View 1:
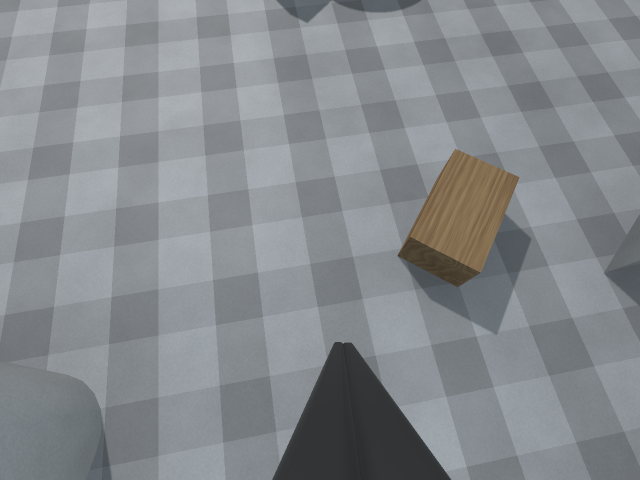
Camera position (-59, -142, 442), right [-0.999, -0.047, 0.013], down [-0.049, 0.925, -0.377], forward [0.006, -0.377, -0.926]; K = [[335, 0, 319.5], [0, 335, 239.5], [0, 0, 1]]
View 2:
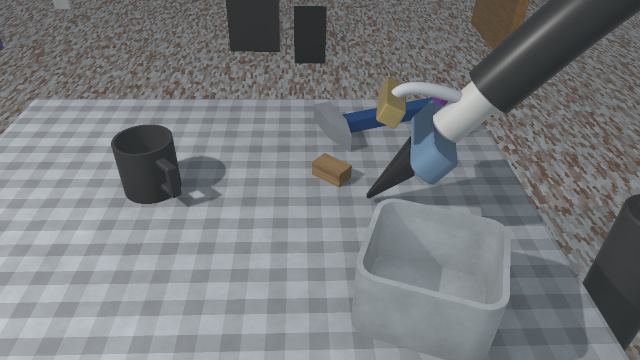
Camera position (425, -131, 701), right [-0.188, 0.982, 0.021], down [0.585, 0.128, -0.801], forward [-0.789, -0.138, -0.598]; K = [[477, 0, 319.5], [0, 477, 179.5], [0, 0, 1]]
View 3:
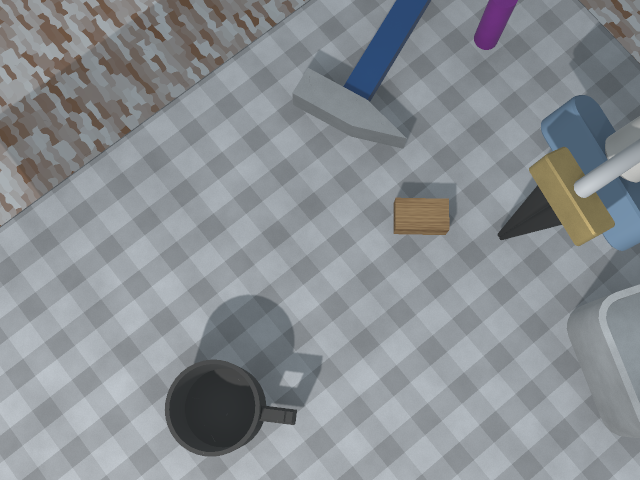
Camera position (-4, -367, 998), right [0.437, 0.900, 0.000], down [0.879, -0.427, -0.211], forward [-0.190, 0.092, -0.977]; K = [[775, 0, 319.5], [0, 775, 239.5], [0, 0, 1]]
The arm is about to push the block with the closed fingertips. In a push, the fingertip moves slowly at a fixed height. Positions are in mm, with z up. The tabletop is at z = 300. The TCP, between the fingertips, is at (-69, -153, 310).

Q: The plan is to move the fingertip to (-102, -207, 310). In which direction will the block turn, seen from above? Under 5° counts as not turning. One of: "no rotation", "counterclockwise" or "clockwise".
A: clockwise
